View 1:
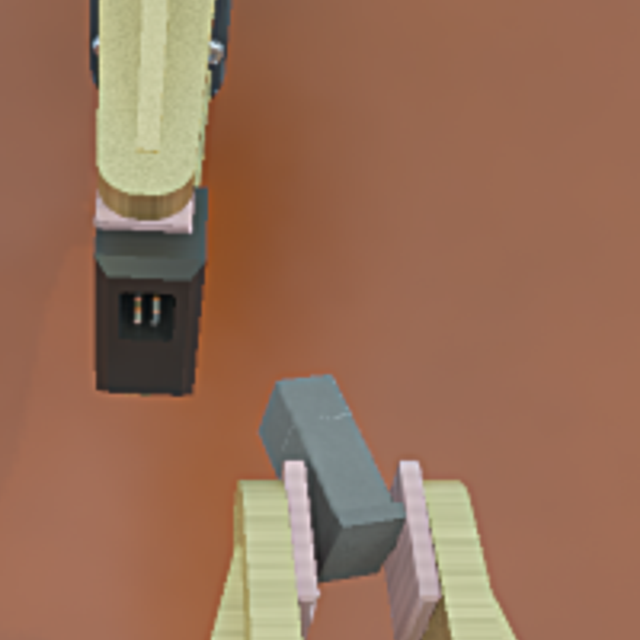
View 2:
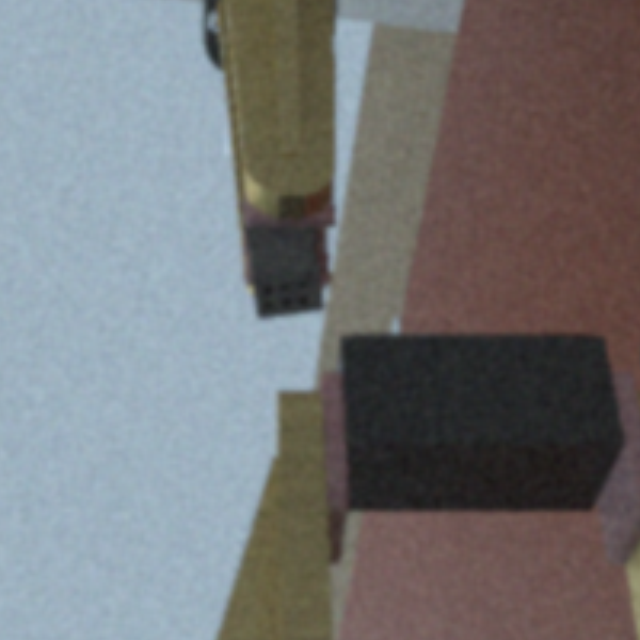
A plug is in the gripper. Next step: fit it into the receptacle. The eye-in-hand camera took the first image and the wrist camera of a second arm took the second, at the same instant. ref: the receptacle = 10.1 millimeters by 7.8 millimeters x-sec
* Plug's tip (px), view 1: [294, 403]
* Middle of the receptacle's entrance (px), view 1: [146, 317]
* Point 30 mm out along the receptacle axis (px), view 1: [135, 497]
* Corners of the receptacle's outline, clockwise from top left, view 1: [118, 291], [176, 294], [172, 342], [118, 339]
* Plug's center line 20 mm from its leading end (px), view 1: [356, 540]
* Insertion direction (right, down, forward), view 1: [0.05, -0.83, 0.55]
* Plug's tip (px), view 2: [288, 294]
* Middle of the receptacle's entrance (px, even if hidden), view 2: [419, 361]
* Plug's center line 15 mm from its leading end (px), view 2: [282, 240]
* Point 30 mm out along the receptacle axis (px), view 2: [401, 175]
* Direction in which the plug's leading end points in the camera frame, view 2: [0.05, 0.62, -0.78]
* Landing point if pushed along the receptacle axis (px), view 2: [291, 443]
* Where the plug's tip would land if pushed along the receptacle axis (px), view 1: [289, 251]
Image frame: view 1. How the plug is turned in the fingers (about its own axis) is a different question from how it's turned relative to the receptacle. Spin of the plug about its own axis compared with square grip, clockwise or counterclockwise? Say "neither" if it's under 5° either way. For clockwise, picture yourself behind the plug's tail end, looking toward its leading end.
Clockwise
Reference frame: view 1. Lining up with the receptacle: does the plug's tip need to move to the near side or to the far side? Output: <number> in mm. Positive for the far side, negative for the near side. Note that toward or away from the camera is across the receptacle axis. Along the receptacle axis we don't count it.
13.3
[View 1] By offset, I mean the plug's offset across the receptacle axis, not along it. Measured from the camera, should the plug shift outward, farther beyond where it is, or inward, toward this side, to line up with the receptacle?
Outward
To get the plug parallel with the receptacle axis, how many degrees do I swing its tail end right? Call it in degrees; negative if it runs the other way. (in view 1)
-18
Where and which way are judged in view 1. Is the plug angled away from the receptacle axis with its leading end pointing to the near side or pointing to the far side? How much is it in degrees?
Far side, 1°
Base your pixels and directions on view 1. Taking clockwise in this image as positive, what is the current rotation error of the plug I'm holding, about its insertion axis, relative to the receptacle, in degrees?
+8°
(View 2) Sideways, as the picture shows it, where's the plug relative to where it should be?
Too far left
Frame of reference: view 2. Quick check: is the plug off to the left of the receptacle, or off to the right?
It's off to the left.
